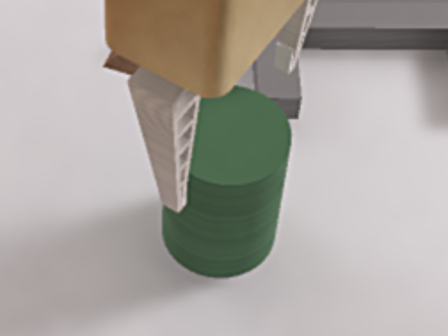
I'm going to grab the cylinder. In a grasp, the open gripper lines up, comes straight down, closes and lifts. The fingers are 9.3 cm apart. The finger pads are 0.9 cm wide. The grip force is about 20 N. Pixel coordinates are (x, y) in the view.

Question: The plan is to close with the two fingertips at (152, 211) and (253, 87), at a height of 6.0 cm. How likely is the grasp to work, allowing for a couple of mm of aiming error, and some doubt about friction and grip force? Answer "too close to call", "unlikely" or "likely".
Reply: likely
